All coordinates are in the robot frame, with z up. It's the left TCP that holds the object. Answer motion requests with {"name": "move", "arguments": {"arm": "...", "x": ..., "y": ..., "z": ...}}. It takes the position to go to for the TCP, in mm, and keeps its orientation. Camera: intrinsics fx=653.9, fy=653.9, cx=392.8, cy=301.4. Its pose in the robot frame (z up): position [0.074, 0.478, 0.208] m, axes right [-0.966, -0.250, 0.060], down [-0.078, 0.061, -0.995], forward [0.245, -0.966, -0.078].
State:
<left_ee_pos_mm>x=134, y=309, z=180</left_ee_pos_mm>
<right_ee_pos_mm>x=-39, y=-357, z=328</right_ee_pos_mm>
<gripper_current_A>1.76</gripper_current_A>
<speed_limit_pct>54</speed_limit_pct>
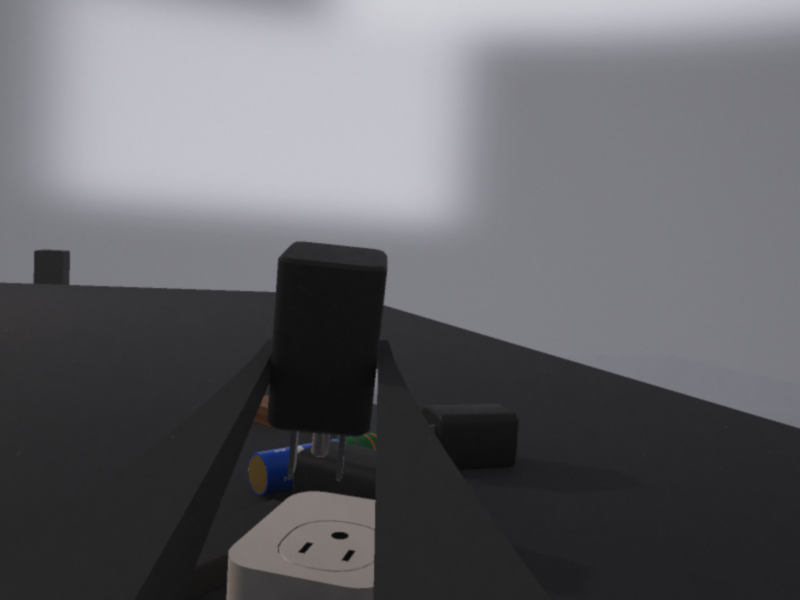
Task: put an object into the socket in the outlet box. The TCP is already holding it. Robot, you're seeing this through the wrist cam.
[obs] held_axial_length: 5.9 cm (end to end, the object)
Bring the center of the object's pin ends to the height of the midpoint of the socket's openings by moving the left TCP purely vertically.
{"name": "move", "arguments": {"arm": "left", "x": 134, "y": 309, "z": 155}}
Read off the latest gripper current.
1.76 A
